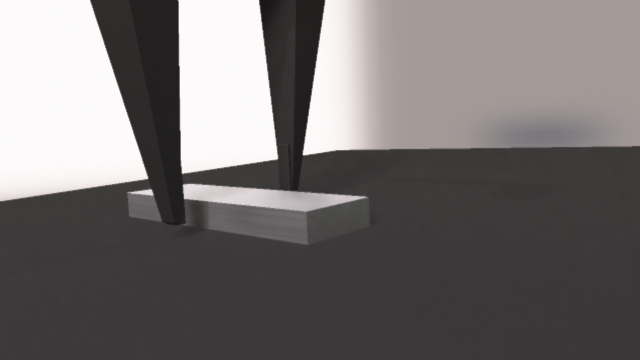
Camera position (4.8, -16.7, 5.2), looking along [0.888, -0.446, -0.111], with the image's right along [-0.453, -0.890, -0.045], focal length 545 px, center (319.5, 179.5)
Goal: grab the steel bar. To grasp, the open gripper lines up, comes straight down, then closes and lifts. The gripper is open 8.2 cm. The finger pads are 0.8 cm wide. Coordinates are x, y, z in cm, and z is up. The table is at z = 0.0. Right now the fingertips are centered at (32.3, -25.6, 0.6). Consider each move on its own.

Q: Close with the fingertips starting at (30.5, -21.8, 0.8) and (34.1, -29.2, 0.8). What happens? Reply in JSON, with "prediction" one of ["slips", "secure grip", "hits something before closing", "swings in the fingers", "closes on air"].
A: {"prediction": "secure grip"}

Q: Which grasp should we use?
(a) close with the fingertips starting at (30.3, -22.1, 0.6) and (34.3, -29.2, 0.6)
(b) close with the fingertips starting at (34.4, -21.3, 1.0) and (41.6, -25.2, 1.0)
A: (a)

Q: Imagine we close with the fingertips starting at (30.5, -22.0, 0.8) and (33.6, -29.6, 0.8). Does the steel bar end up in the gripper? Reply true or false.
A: true

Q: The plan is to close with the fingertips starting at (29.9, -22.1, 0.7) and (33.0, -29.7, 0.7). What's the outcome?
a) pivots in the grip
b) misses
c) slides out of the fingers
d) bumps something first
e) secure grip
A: e

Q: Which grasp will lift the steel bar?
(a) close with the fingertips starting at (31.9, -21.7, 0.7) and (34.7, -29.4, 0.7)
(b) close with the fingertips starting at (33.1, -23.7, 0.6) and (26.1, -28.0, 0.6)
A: (a)

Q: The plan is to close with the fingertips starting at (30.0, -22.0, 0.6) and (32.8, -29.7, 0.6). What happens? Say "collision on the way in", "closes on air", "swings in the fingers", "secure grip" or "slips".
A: secure grip
